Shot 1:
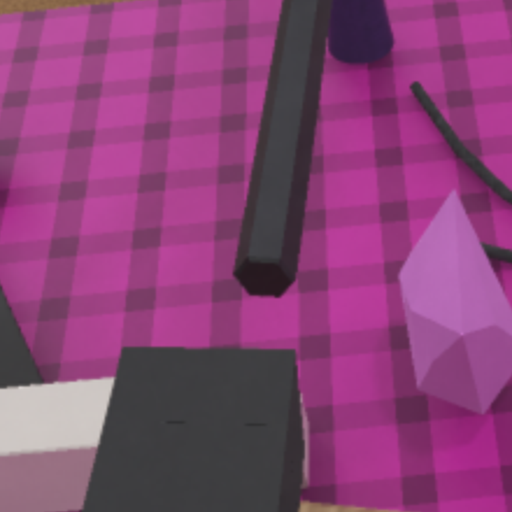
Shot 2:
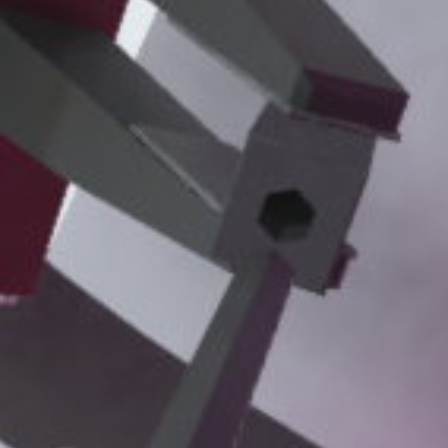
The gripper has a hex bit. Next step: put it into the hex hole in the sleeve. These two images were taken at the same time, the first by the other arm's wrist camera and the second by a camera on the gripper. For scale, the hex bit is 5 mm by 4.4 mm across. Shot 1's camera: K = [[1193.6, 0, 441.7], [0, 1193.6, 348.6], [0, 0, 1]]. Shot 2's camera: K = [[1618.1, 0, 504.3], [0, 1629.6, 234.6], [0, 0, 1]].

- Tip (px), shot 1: (264, 279)
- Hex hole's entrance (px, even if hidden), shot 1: (218, 396)
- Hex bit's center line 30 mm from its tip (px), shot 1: (297, 63)
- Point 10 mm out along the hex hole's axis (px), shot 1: (234, 299)
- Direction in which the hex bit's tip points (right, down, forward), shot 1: [-0.01, 0.74, -0.68]
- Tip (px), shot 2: (266, 275)
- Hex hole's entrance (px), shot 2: (286, 216)
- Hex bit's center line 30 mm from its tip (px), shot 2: (211, 406)
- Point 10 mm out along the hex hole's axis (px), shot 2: (275, 244)
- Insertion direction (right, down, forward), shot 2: [-0.04, -0.24, 0.97]
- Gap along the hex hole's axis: 12 mm
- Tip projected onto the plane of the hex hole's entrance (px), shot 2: (281, 237)
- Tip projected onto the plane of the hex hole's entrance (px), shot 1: (247, 398)
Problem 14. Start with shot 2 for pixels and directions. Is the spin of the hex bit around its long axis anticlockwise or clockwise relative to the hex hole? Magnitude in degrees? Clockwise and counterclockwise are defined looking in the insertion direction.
Anticlockwise, 4 deg
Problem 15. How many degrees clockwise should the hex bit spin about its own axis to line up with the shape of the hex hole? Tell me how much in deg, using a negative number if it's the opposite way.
4
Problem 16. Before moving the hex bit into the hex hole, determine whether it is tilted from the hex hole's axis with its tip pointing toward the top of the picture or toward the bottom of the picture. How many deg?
0 deg
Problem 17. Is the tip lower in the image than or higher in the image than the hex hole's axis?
Lower
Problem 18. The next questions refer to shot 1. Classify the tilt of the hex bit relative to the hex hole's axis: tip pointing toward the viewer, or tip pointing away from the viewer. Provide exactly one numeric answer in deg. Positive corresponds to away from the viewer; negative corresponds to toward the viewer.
0
